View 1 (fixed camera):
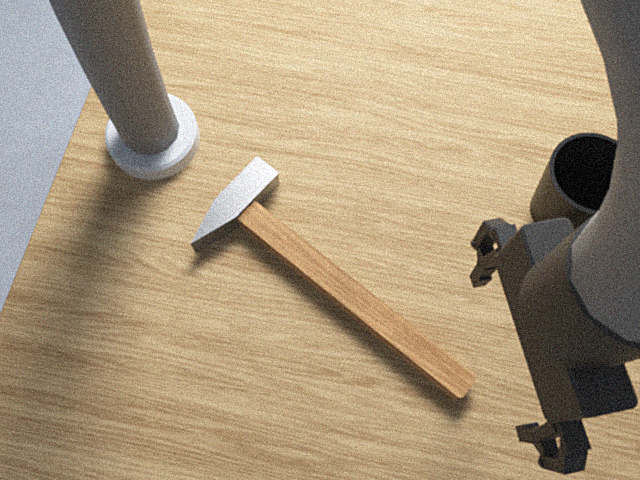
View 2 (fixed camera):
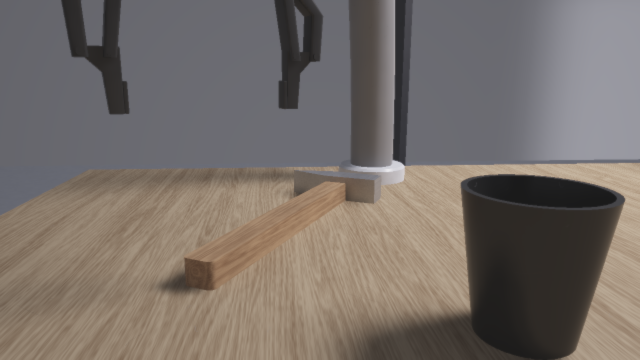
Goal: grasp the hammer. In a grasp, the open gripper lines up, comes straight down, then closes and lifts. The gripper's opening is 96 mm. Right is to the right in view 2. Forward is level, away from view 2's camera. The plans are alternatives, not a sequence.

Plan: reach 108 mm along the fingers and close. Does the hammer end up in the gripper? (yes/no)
no

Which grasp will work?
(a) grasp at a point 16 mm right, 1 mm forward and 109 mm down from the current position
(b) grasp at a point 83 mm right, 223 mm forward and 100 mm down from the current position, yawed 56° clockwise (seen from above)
(b)

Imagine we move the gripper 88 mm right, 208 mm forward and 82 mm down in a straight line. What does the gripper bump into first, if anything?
Nothing
